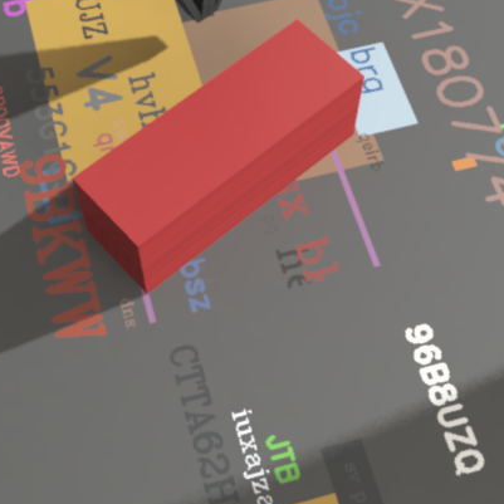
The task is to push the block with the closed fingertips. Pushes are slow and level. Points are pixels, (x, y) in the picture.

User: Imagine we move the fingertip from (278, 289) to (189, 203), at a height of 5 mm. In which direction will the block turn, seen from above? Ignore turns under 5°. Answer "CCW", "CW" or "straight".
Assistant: CW
